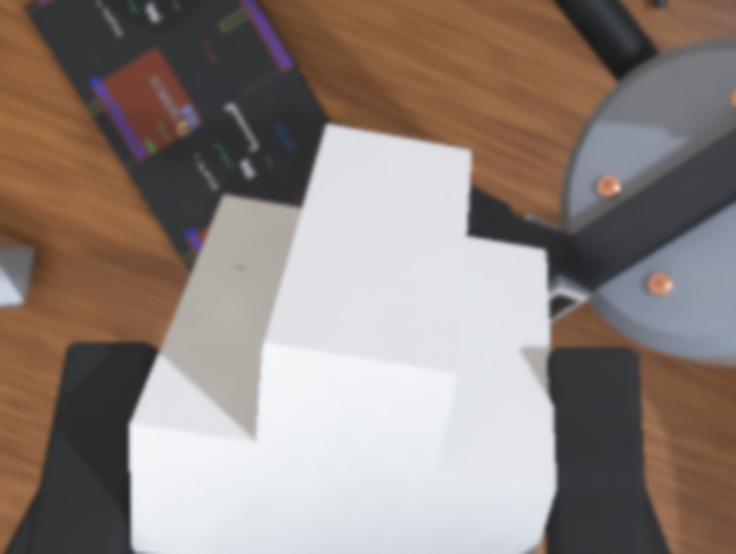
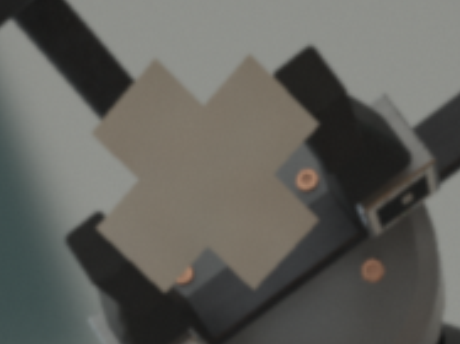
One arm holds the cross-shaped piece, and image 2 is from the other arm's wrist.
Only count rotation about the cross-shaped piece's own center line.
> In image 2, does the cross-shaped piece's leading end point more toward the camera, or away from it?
toward
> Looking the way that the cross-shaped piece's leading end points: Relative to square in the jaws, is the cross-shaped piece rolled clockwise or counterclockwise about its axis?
clockwise
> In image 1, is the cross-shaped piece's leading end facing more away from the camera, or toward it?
away
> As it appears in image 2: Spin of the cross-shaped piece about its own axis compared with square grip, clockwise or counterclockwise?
counterclockwise
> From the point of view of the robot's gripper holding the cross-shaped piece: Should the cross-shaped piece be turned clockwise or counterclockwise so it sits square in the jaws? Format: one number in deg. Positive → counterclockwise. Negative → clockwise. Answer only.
11
